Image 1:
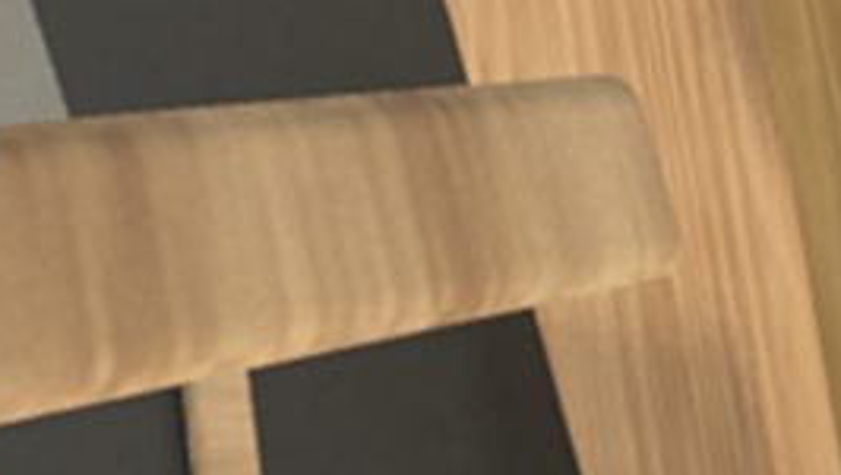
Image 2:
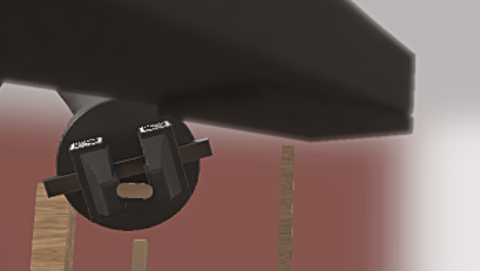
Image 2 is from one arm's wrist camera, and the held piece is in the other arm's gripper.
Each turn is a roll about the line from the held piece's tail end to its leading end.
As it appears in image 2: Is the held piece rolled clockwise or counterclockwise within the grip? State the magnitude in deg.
Clockwise, 19°
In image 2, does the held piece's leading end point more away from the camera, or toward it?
Toward
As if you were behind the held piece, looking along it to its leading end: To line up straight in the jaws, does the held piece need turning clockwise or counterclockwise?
Clockwise
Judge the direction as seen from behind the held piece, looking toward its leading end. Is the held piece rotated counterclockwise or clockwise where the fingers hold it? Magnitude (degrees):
Counterclockwise, 19°
